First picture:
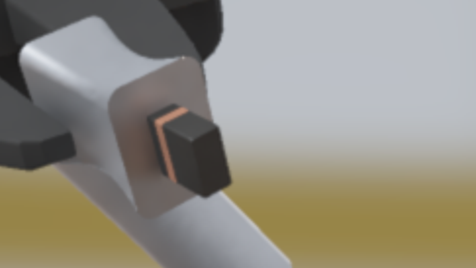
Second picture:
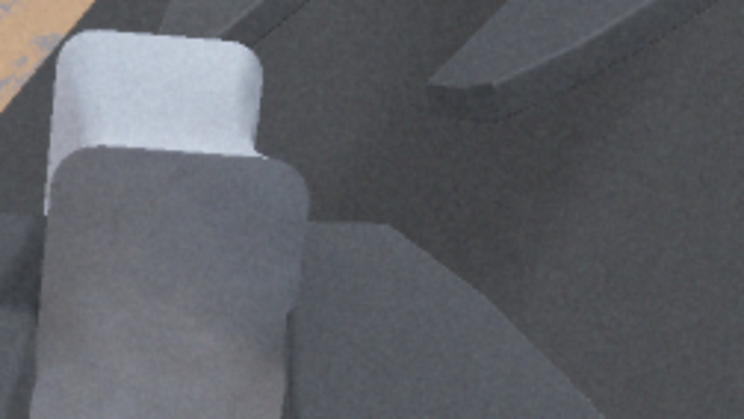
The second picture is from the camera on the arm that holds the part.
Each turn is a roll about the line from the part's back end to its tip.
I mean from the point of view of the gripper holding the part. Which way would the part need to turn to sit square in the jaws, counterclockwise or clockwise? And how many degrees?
5 deg counterclockwise
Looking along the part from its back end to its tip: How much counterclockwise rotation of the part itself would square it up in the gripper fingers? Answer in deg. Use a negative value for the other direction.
5
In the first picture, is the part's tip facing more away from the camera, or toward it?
Toward
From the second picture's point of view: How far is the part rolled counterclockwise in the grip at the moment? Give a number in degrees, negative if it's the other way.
-5
